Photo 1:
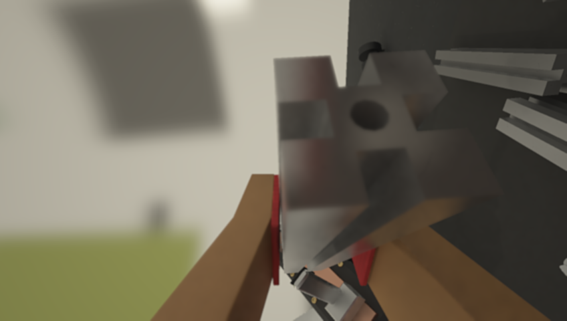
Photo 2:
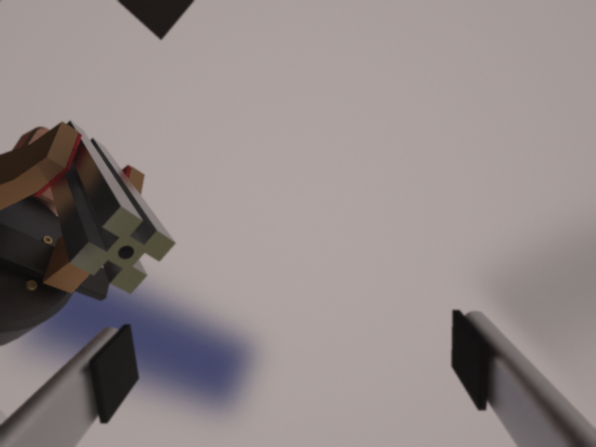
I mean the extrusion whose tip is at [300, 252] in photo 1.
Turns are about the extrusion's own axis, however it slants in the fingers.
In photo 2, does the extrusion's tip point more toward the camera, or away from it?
Toward

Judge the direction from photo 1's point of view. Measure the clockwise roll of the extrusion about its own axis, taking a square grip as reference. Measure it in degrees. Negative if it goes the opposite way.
-5
